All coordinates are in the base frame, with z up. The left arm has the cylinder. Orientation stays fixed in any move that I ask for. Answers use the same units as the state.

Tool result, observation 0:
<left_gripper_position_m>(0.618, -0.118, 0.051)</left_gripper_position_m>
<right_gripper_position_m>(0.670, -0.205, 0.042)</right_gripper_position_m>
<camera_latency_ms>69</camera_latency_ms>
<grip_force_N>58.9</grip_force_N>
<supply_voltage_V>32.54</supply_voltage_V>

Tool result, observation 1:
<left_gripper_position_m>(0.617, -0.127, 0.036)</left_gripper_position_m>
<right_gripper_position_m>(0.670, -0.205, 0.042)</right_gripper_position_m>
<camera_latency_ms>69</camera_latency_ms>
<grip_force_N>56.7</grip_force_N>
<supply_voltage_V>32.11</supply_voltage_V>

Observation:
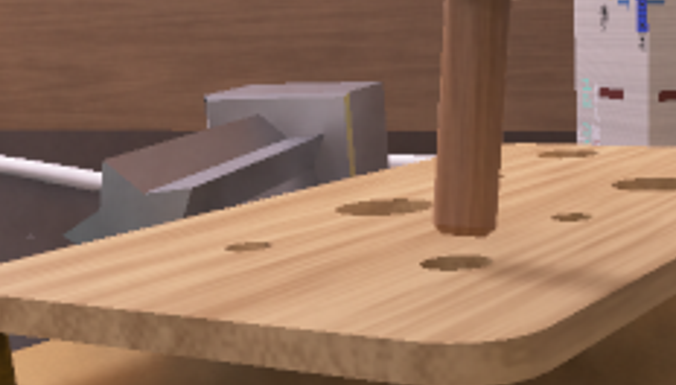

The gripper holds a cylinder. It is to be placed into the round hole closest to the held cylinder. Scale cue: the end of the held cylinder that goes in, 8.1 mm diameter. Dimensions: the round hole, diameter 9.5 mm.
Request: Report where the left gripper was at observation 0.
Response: (0.618, -0.118, 0.051)
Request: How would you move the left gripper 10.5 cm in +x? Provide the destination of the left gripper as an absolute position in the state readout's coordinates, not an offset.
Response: (0.722, -0.127, 0.036)
